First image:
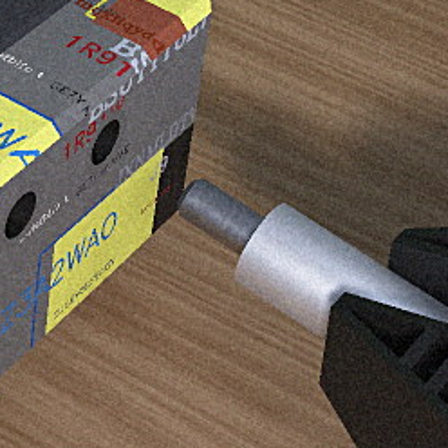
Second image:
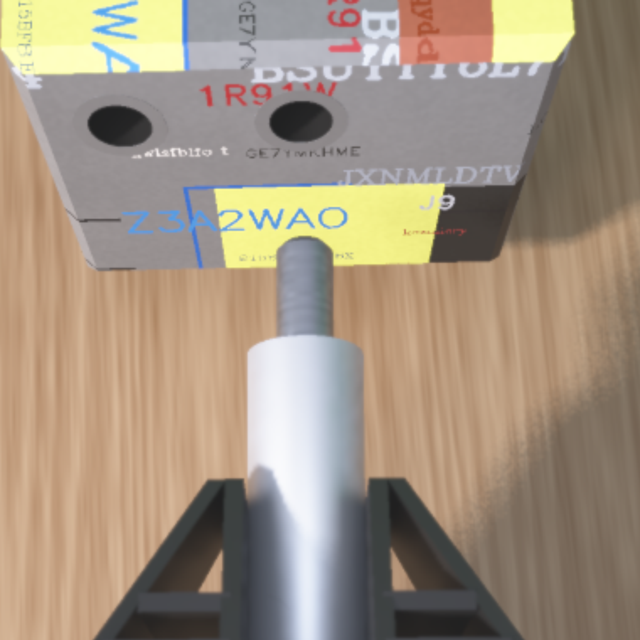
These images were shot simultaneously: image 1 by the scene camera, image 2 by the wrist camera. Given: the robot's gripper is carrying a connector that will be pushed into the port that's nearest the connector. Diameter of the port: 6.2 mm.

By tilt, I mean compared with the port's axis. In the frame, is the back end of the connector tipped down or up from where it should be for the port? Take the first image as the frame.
down

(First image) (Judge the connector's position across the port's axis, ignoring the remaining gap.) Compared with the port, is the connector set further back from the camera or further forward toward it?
Further back

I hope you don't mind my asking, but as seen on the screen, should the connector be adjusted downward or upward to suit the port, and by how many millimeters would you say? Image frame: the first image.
Upward, 1 mm

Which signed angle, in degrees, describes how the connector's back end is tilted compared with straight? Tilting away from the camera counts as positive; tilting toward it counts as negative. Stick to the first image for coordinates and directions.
+4°

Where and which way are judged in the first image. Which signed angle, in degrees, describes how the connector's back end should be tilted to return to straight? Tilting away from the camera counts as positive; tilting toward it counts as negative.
-4°

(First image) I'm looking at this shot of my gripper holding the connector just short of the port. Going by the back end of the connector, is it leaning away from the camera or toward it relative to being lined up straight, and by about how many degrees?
Away from the camera, 4°
